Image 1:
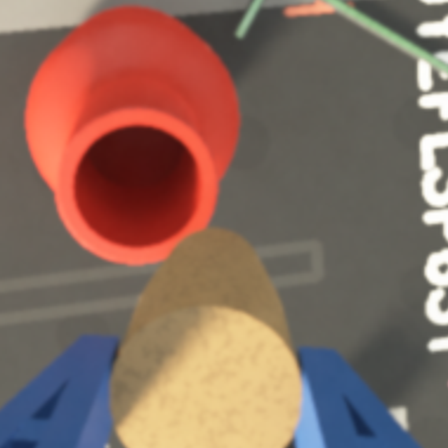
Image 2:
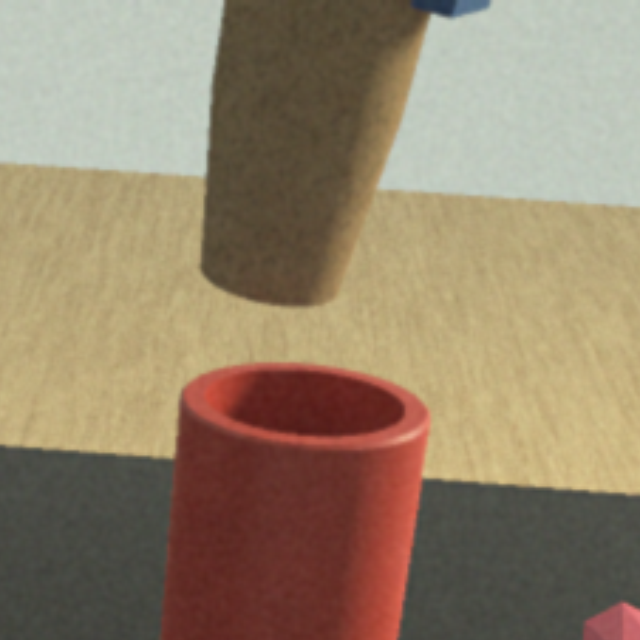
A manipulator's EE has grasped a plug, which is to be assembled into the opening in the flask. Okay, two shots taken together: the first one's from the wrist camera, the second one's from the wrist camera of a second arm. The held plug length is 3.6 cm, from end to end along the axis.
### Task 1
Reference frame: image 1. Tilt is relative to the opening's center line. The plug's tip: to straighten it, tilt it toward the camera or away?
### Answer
Toward, by 2.5°.

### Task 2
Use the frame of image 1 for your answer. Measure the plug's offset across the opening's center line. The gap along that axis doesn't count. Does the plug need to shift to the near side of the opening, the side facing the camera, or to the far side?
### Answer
near

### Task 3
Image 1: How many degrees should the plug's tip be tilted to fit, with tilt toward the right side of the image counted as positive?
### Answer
-7.0°

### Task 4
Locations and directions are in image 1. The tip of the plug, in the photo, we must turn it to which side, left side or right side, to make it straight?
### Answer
left

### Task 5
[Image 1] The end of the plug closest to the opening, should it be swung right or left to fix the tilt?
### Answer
It should be swung left.

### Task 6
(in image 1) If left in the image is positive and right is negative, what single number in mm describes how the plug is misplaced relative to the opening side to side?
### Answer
-8.6 mm

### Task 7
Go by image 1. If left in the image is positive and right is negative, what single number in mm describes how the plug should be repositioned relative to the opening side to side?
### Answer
+8.6 mm
